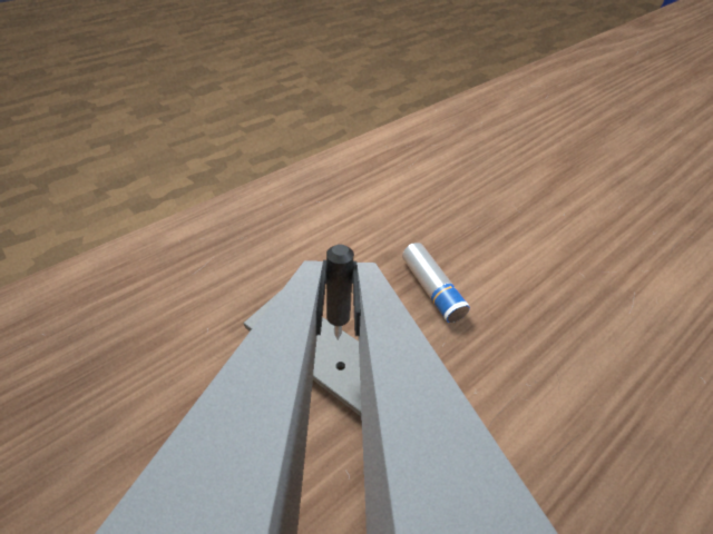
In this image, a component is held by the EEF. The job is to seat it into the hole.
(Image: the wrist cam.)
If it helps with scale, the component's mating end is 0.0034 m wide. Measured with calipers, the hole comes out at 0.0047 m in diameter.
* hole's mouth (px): (340, 366)
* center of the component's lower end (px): (337, 339)
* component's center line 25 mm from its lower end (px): (338, 302)
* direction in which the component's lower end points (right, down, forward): [-0.05, 0.71, 0.70]
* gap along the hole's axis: 2.1 cm
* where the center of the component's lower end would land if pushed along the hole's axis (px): (339, 363)
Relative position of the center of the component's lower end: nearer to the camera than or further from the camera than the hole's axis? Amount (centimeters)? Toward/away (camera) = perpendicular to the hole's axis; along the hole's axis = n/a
0.1 cm further
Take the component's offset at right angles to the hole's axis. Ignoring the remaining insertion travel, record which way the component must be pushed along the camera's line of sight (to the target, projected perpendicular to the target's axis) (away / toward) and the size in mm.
Toward, 1 mm
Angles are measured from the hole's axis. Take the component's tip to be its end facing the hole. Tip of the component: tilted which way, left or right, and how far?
3.0° to the left
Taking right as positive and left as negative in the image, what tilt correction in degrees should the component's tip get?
3.0°
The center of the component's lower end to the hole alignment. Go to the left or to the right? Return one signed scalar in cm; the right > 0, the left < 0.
0.1
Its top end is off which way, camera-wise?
Away from the camera.
